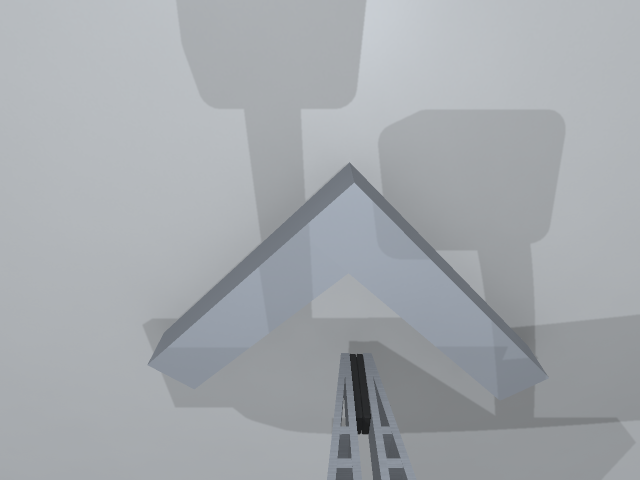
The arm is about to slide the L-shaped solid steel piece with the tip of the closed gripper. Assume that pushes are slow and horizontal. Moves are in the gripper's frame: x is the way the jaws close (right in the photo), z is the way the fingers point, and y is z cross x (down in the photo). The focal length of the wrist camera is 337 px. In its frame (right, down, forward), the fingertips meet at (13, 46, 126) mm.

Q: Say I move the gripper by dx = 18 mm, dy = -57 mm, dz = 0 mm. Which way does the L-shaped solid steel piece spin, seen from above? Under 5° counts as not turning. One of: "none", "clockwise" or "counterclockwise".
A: counterclockwise
